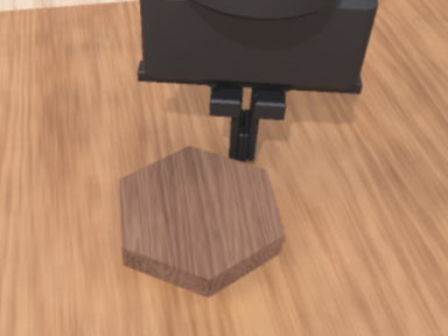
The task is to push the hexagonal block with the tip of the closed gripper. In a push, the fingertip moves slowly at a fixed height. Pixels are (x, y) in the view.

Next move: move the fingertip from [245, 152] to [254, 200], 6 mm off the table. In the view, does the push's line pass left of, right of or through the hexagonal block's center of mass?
Right of it

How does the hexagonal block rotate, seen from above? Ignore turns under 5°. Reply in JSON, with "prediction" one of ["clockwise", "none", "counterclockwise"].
{"prediction": "clockwise"}
